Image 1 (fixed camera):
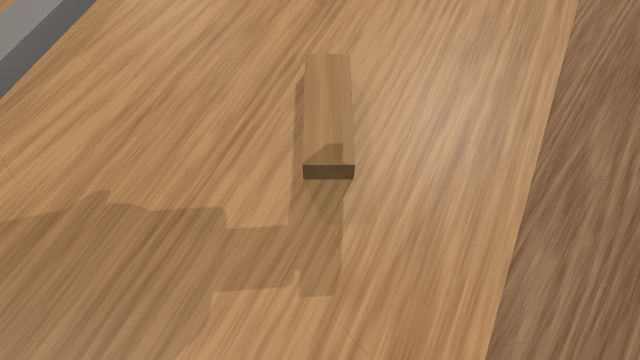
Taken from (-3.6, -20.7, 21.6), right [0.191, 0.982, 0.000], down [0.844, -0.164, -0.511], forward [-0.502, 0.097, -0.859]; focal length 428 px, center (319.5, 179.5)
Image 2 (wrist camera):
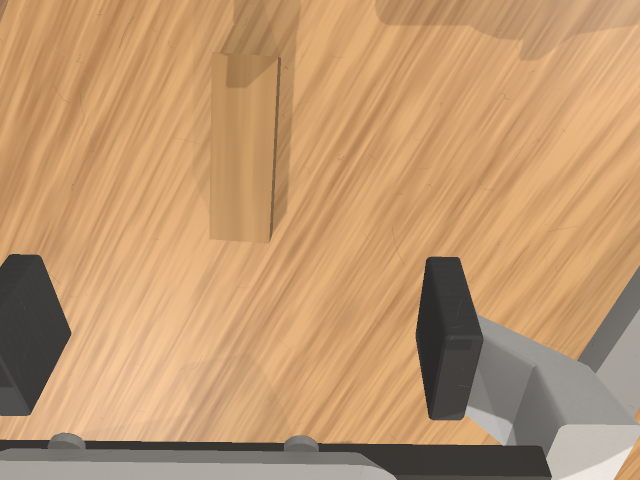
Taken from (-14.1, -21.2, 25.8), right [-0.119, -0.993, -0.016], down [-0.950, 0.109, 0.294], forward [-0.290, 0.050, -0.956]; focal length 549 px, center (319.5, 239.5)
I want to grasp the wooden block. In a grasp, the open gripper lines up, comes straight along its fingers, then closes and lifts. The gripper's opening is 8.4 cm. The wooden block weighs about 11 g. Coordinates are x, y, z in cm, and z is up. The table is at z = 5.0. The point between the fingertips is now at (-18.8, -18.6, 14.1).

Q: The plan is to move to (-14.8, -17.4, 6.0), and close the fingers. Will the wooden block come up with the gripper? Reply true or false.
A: true

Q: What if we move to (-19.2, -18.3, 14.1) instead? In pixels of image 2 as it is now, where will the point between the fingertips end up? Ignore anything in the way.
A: (232, 315)

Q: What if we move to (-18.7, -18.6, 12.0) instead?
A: (250, 263)

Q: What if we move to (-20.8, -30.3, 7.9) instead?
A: (619, 243)

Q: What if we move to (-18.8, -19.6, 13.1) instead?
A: (287, 277)

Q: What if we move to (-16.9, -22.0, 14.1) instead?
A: (380, 201)

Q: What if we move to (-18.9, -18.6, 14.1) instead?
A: (242, 303)

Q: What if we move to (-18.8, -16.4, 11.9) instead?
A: (171, 274)
